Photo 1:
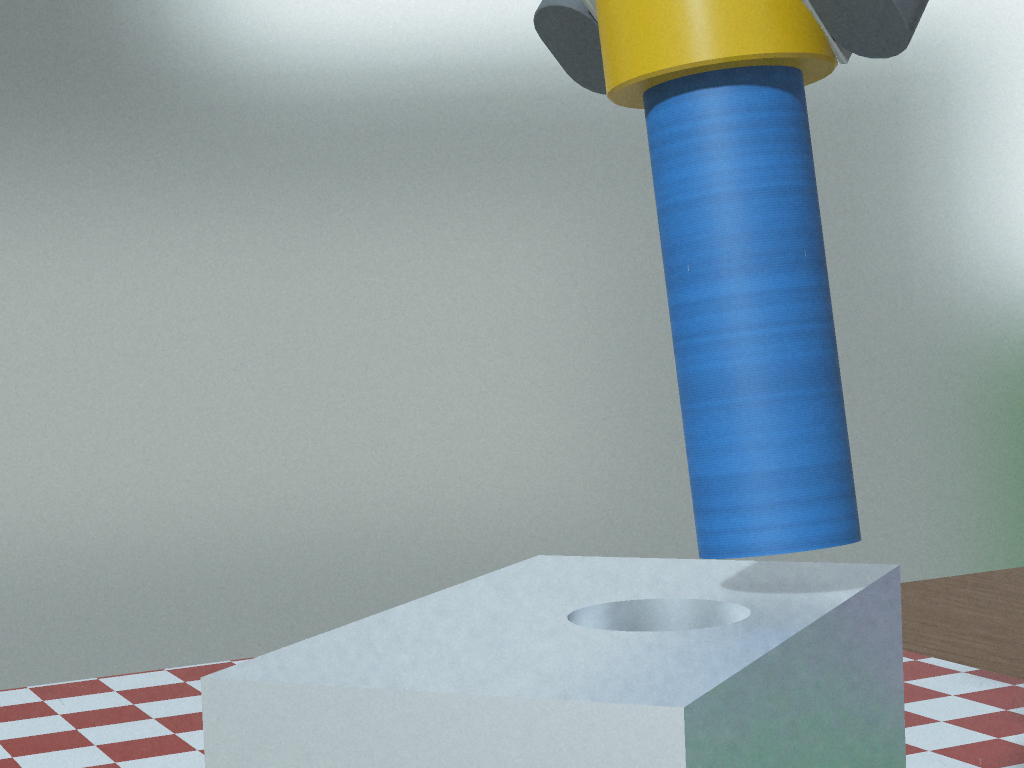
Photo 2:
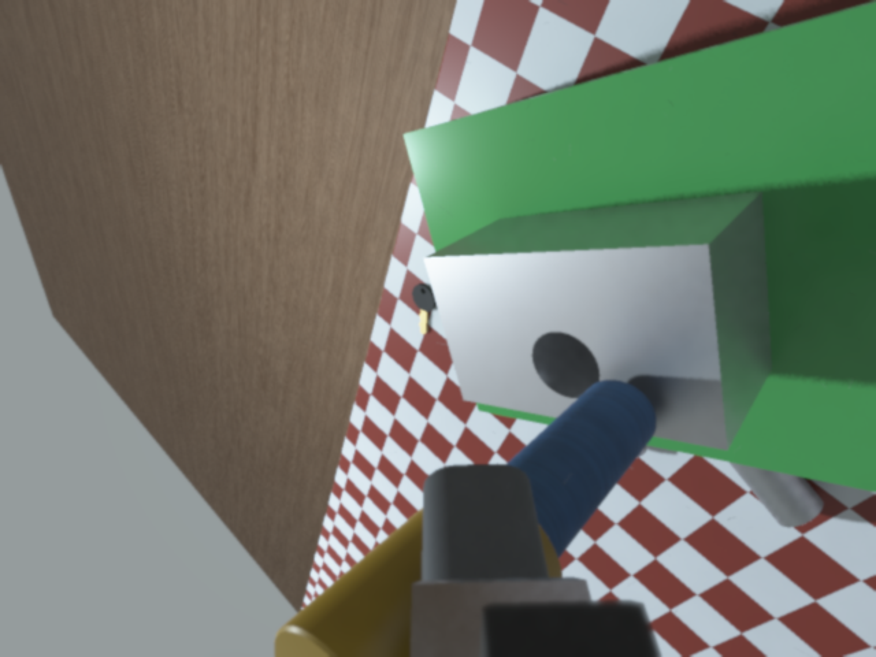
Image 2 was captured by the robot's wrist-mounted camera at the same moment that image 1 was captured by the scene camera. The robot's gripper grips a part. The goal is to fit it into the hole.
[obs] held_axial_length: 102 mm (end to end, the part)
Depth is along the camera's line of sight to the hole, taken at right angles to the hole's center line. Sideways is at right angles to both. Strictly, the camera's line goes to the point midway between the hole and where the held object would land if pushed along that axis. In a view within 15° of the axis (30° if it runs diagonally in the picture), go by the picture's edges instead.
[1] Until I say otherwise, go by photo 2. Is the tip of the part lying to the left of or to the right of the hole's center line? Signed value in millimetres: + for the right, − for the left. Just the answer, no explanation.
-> 20.0

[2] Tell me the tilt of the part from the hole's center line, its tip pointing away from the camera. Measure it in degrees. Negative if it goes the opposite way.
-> 6

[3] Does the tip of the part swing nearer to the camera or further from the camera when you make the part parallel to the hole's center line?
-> Nearer

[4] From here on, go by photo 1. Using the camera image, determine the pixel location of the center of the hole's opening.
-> [658, 614]

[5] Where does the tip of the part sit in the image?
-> [779, 548]

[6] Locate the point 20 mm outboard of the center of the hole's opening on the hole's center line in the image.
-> [652, 451]

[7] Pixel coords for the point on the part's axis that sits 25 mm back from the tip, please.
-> [756, 355]

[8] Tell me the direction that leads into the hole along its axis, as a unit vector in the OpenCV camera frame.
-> [0.04, 1.00, 0.05]

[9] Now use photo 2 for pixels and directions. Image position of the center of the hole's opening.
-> [564, 365]

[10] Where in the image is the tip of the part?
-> [618, 414]

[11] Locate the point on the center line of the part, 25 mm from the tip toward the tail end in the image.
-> [576, 459]

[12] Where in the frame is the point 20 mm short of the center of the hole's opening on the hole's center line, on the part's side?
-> [528, 399]

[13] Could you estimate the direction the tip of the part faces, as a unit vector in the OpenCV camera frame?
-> [0.63, -0.33, 0.70]

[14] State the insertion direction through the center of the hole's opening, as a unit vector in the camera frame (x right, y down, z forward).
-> [0.64, -0.42, 0.64]

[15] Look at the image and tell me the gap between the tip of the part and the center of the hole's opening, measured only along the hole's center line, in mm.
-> 5.7 mm

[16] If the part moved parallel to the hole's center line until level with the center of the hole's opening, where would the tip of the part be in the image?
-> [627, 403]

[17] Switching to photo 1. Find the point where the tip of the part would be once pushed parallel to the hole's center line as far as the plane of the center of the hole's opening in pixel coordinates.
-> [781, 592]

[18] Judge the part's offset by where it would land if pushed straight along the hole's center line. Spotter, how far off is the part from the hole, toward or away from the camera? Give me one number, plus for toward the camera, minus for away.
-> -13.7 mm

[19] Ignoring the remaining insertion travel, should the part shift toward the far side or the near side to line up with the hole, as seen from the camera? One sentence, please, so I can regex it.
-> It should shift toward the near side.
